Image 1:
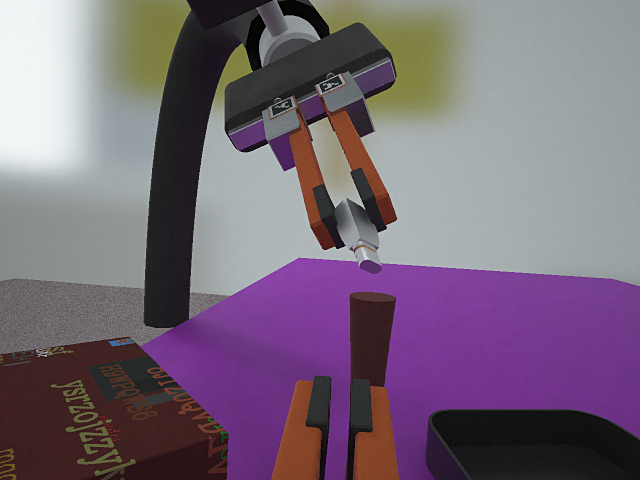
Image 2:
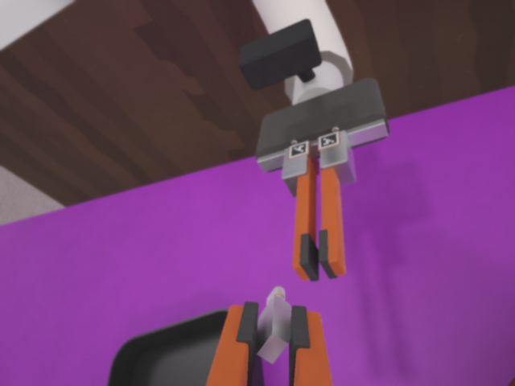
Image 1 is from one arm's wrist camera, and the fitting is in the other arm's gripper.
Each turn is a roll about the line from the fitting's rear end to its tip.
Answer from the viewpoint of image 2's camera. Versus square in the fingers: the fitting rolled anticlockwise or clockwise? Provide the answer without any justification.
clockwise
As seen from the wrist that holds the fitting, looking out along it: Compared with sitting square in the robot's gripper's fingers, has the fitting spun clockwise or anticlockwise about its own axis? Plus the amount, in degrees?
clockwise, 30°
